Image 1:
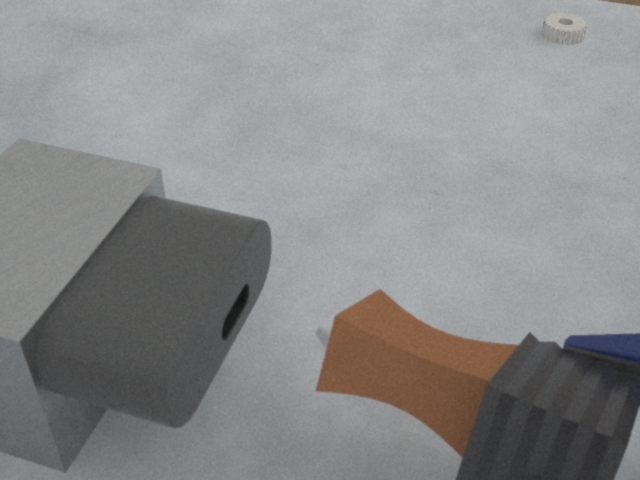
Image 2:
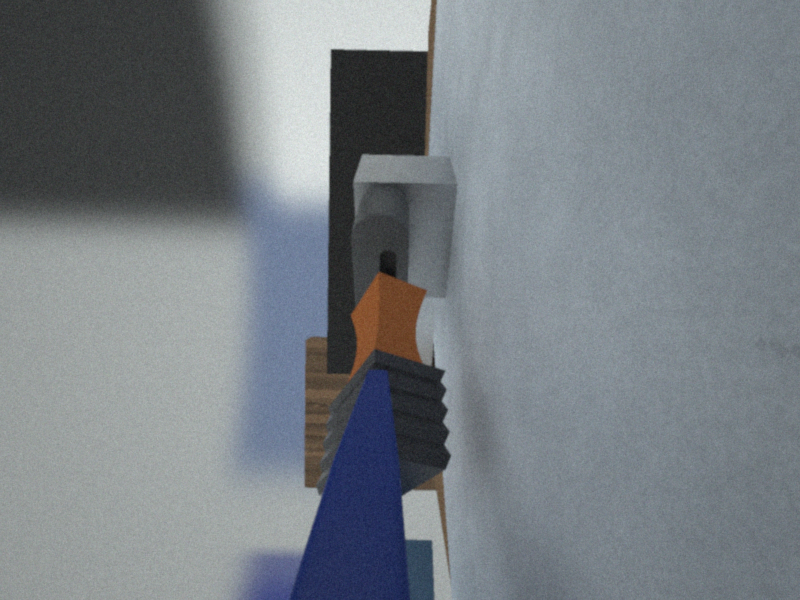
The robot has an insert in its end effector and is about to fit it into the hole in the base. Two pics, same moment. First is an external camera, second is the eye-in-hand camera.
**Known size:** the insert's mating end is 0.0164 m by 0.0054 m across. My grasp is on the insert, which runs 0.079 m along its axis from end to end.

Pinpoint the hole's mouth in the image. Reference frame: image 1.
(236, 311)
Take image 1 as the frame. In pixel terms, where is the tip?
(324, 326)
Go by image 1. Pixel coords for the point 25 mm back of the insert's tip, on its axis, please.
(409, 363)
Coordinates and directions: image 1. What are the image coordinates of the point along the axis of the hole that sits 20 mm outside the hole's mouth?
(306, 329)
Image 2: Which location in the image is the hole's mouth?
(388, 268)
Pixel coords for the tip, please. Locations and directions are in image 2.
(388, 290)
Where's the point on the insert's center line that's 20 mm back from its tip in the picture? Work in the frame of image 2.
(386, 326)
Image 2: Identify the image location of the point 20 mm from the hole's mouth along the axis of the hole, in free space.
(386, 291)
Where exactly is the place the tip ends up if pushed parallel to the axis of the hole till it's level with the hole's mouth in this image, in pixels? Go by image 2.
(390, 261)
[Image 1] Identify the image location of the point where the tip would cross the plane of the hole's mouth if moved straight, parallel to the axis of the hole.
(241, 306)
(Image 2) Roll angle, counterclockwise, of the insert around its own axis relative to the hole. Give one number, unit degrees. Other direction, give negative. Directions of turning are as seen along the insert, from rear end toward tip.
-26
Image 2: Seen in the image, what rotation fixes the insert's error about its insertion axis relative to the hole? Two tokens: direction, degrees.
anticlockwise 26
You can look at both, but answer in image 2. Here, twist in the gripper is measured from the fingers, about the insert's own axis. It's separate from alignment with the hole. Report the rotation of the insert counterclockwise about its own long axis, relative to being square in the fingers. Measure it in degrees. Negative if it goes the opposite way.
-26
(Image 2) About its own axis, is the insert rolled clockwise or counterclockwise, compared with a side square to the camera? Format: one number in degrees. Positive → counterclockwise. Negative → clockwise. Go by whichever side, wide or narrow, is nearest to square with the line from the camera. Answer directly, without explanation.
-23
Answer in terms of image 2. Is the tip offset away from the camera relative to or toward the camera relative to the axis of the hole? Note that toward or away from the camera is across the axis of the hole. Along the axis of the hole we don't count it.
Toward
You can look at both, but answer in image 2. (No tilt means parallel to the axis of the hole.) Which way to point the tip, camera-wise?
Away from the camera.
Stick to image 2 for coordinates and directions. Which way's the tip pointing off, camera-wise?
Toward the camera.
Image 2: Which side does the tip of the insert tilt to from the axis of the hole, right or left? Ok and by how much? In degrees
1 deg left
